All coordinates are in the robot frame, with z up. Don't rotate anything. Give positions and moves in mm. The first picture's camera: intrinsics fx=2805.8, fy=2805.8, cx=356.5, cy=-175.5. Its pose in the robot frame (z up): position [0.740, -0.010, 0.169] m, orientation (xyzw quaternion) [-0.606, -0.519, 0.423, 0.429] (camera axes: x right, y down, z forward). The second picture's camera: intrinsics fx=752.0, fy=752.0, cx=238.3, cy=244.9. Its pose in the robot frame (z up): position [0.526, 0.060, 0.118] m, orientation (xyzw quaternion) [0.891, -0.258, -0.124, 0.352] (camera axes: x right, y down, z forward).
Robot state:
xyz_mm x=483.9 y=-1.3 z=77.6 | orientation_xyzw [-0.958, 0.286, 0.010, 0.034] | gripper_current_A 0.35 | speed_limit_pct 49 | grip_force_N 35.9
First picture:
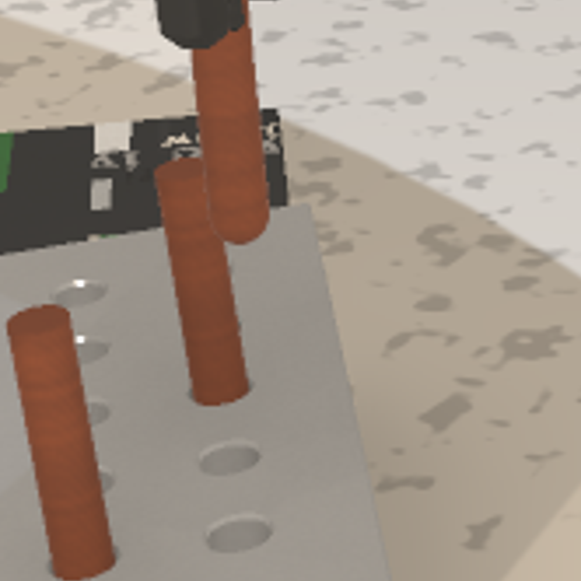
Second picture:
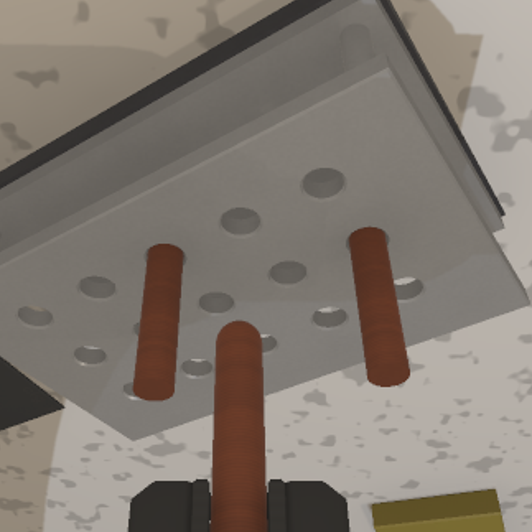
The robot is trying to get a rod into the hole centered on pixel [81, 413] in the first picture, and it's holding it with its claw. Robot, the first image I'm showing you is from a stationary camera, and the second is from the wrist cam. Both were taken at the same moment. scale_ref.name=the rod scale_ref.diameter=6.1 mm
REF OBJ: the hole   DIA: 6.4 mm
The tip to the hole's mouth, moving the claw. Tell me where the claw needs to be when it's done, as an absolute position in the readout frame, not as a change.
x=465.6 y=-19.7 z=51.2
